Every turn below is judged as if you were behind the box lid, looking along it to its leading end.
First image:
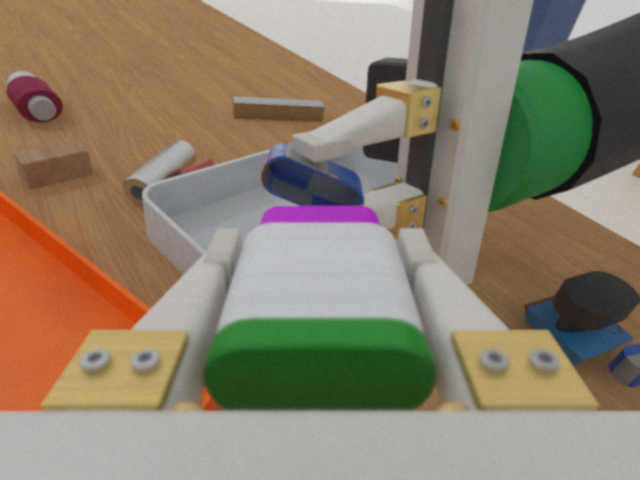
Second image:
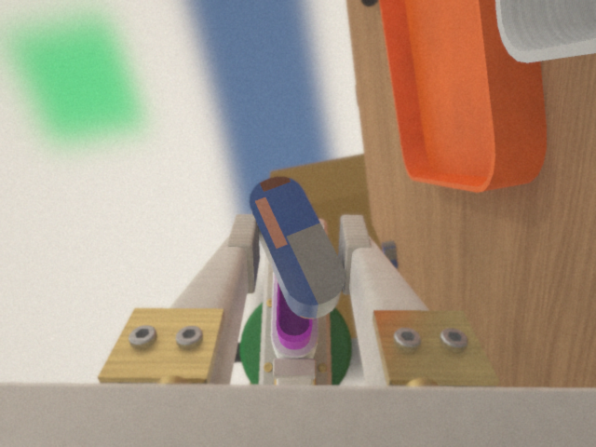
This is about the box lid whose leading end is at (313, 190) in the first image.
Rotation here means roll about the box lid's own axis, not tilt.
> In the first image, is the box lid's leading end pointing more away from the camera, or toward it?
toward

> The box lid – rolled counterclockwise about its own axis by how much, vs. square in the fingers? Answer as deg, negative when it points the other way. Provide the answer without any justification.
+24
